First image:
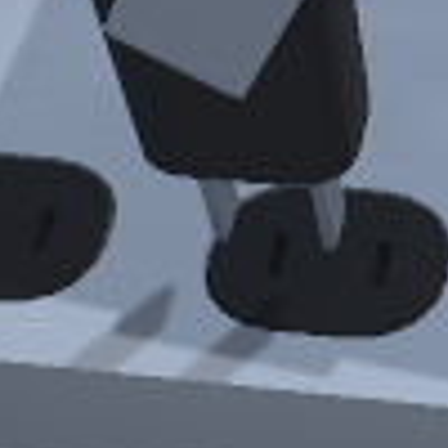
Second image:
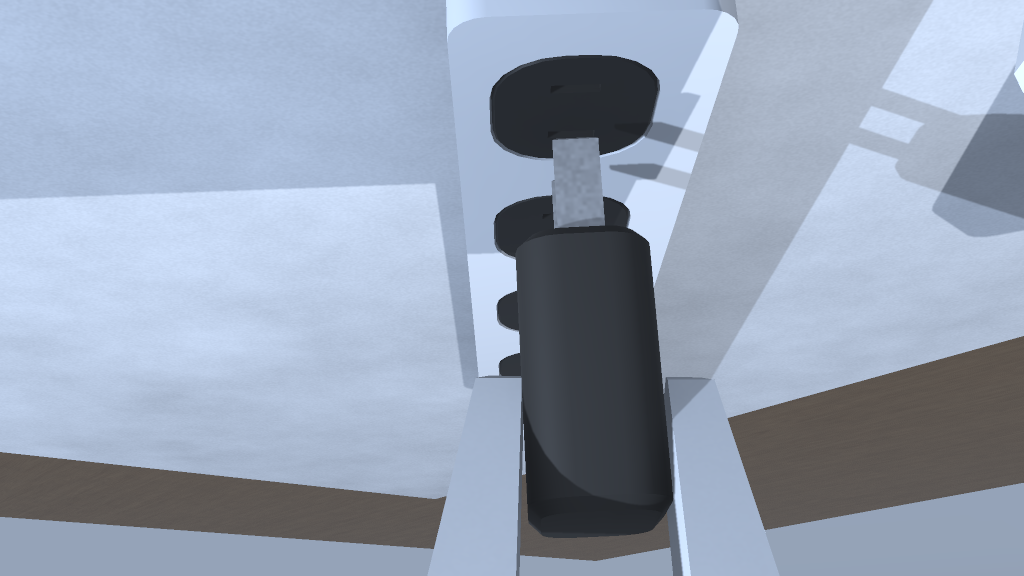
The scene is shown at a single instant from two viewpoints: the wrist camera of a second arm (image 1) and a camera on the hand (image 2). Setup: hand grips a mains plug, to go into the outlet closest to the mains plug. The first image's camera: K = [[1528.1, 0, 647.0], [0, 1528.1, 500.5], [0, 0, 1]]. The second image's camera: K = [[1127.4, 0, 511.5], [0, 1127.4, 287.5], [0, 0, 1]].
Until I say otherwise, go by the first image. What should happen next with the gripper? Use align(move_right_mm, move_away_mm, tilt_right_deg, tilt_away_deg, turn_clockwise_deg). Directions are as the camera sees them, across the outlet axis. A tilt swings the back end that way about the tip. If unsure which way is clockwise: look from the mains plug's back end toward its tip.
align(4.6, -1.8, 0, 0, 1)
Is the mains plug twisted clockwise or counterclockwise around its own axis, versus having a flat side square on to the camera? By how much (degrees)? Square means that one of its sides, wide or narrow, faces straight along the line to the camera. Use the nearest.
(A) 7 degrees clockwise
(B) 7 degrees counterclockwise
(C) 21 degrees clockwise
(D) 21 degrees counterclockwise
C
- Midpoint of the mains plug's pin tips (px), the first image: (281, 225)
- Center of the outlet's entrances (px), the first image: (328, 258)
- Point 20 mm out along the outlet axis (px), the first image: (304, 136)
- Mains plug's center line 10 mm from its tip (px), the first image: (266, 165)
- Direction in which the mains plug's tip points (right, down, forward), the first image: [-0.04, 0.53, 0.85]
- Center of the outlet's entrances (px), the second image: (573, 112)
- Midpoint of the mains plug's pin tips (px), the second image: (573, 160)
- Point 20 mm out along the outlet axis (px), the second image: (582, 242)
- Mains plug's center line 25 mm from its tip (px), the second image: (585, 324)
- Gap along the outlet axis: 5 mm
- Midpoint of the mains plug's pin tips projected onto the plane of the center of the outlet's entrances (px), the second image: (571, 129)
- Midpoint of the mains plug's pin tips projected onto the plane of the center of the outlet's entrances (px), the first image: (288, 254)
